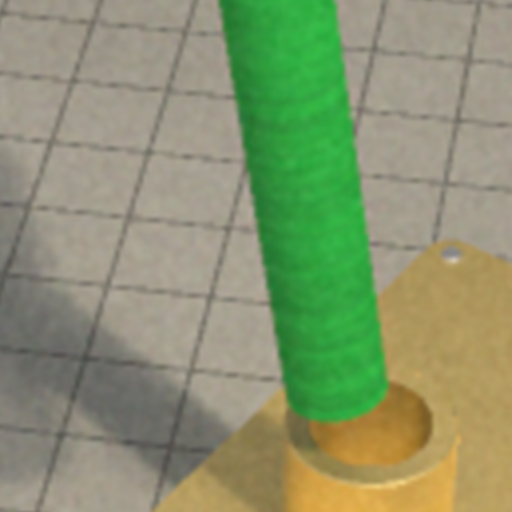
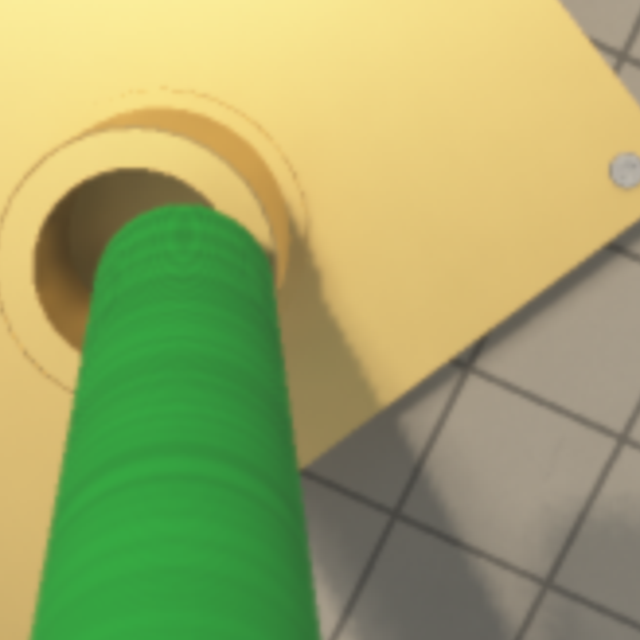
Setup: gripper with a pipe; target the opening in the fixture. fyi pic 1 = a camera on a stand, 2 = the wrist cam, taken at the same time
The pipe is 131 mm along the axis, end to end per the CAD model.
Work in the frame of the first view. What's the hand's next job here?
Tilt the pipe's rear end 8 deg right and 6 deg towards the camera, pivoting on its tip. Shift the pipe 6.1 mm right and 1.6 mm away from the camera. Then slide it straight in.
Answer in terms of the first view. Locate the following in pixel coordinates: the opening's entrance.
(371, 422)
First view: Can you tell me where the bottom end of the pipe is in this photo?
(336, 389)
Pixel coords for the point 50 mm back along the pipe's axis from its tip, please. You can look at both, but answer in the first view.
(299, 147)
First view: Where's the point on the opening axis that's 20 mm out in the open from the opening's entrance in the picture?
(373, 339)
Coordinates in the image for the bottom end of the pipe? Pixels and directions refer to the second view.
(184, 290)
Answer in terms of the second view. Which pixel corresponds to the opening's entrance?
(134, 270)
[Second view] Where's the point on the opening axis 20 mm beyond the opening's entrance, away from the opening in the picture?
(105, 307)
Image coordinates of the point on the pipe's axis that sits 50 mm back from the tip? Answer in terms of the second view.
(179, 507)
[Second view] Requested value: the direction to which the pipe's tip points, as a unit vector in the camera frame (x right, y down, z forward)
[0.00, -0.31, 0.95]
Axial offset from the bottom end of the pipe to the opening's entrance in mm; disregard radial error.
9.5 mm
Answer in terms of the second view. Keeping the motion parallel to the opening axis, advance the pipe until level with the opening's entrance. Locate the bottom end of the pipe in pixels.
(194, 273)
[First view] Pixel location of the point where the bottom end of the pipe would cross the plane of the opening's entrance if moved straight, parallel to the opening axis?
(336, 427)
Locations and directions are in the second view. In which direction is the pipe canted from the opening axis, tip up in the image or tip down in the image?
Up
